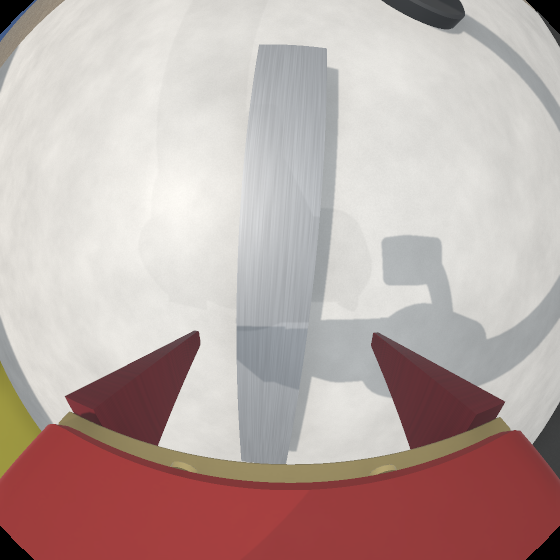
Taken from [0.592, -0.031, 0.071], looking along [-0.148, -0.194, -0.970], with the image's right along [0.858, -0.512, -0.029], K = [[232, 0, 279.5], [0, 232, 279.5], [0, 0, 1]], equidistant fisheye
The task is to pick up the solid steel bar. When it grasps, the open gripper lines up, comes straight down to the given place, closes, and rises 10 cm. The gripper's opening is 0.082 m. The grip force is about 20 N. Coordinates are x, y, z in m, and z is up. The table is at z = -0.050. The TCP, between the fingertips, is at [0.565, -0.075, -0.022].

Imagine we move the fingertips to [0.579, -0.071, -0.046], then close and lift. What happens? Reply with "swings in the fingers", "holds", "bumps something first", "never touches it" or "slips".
holds

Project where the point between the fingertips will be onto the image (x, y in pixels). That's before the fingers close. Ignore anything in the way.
[304, 301]

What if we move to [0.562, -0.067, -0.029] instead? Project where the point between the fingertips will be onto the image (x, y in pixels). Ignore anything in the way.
[270, 324]

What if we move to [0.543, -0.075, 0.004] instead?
[236, 396]
